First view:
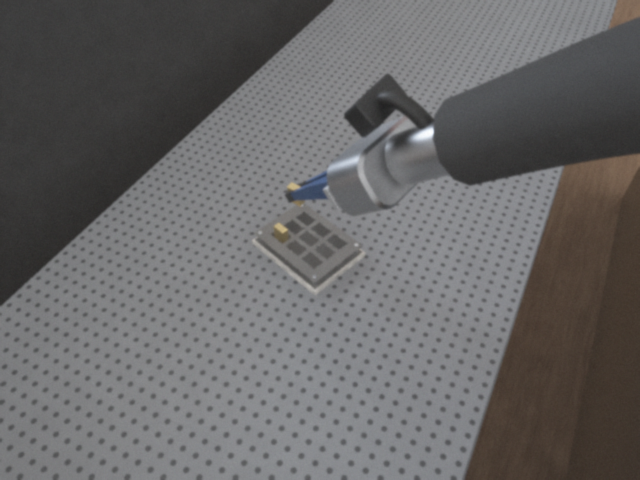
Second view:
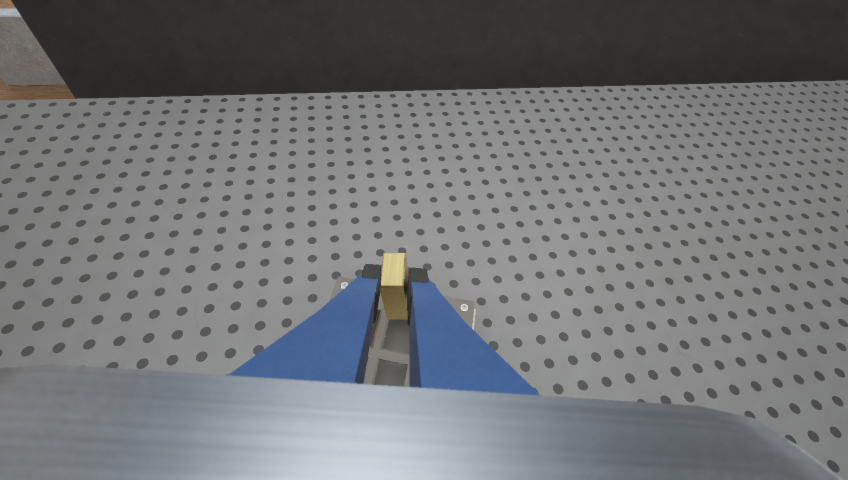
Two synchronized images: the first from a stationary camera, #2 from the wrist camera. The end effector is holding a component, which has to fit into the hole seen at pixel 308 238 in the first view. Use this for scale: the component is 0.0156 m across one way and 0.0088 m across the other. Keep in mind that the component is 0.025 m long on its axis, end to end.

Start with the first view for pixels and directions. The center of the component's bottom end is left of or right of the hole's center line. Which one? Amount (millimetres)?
left, 10.9 mm
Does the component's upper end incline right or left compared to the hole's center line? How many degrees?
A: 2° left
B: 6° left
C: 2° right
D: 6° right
B
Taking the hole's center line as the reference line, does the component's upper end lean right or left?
left
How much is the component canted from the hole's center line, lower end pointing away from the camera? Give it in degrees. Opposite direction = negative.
5
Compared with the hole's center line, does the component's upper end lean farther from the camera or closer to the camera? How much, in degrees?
closer, 5°
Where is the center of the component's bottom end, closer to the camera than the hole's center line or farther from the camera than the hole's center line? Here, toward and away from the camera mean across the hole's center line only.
farther
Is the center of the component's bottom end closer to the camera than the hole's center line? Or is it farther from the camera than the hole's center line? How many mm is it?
farther, 12.2 mm
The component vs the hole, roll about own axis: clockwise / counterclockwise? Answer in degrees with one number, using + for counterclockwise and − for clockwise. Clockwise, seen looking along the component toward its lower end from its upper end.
8
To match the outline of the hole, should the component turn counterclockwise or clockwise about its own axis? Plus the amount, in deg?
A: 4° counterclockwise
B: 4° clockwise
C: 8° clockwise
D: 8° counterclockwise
C
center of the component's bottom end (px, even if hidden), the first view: (297, 201)
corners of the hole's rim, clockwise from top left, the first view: (298, 236), (307, 230), (319, 239), (310, 246)
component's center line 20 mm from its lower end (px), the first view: (295, 190)
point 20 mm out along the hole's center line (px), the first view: (308, 226)
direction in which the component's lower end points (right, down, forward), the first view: [0.10, 0.60, 0.79]
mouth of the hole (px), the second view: (389, 382)
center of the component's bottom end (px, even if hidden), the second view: (398, 303)
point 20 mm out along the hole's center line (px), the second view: (390, 366)
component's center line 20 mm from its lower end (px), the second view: (394, 276)
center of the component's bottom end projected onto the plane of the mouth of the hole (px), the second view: (395, 350)
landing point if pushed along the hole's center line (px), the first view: (299, 231)
